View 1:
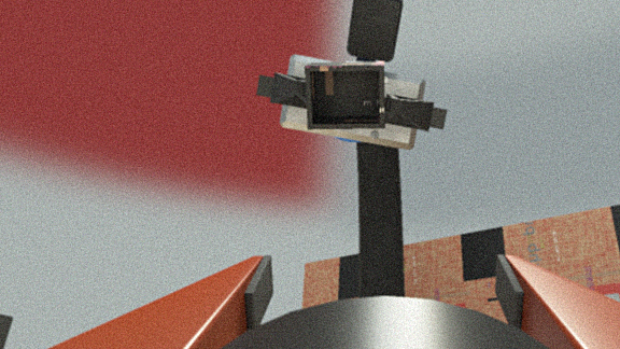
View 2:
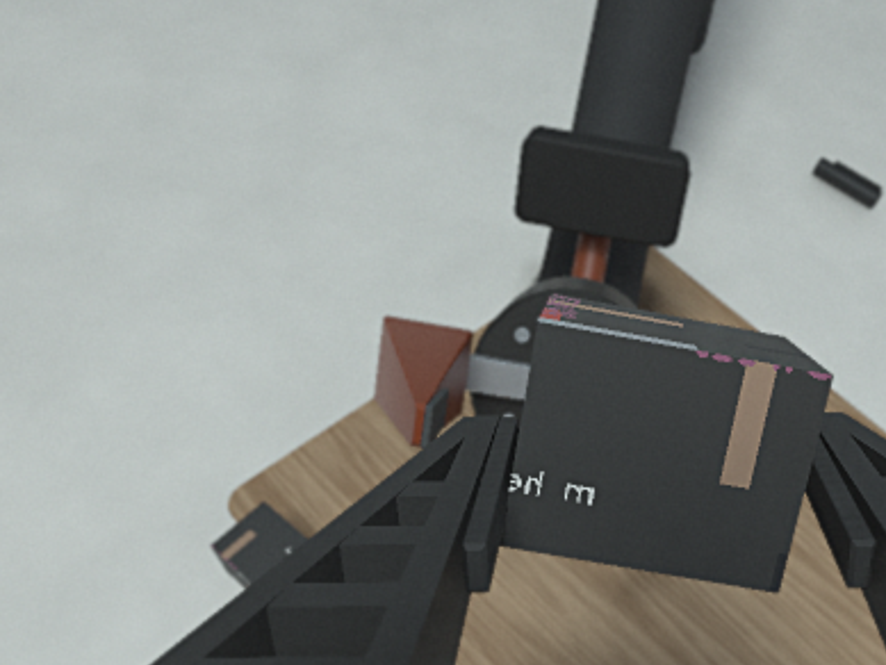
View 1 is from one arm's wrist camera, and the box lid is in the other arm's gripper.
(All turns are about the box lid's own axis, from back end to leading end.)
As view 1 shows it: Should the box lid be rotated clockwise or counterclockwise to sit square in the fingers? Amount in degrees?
Clockwise, 11 deg
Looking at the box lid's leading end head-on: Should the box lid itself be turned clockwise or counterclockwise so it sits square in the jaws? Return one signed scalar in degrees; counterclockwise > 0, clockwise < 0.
-11
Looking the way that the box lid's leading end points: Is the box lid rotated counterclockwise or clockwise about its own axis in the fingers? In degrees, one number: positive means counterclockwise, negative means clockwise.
-11
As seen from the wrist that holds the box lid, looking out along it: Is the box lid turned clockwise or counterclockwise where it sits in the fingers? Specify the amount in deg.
Clockwise, 11 deg
